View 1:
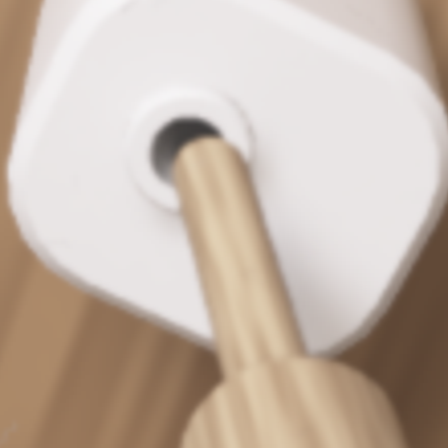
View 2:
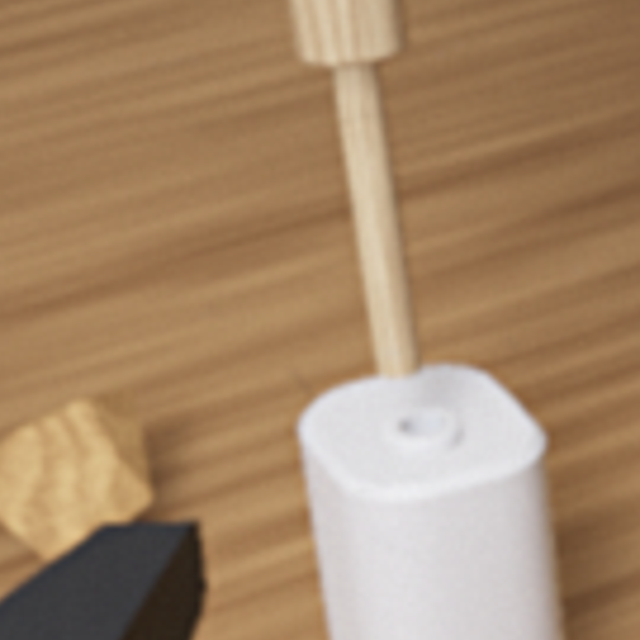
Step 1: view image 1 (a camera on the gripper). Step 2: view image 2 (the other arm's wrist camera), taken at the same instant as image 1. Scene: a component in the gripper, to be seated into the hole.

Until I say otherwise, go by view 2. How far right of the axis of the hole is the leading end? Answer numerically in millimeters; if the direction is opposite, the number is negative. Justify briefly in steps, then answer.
Leading end at (400, 371), hole at (422, 424)
Gap along the axis ≈ 7.2 mm
Pushed straight in, it lands at (407, 424)
Its miss has a component of 15.6 px left
Scale that way ≈ 8.44 px/mm
Offset = 15.6 / 8.44 = 1.8 mm
Final answer: -1.8
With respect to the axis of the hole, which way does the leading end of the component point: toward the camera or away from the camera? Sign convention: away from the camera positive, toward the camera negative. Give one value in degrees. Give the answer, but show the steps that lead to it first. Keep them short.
If it were straight, the component would be seen about 63° from end-on
It's seen about 71° from end-on
Its tail end leans 71 - 63 = 8° away from the camera, so its leading end points toward the camera
Final answer: -8
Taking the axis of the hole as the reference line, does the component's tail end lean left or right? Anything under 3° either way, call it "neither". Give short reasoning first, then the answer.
Leading end at (400, 371)
30 mm back along its center line: (364, 123)
If it were straight, that would be at (370, 135)
The difference has a component of 5.4 px left
At about 8.95 px/mm, that's 5.4 / 8.95 = 0.6 mm
Its tail end leans asin(0.6 / 30) = 1° that way, so its leading end points right
Final answer: neither
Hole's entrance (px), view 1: (189, 154)
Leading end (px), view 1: (210, 173)
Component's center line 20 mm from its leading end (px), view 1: (249, 307)
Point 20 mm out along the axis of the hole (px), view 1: (186, 256)
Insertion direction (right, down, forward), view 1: [-0.04, -0.48, 0.88]
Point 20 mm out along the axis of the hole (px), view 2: (404, 273)
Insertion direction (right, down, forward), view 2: [0.03, 0.85, 0.53]
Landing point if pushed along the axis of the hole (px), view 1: (210, 139)
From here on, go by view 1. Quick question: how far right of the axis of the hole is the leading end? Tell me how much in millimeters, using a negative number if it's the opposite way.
1.5
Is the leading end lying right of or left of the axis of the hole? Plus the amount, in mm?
1.5 mm right
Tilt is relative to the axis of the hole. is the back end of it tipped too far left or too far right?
right
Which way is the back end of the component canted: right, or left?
It's canted right.
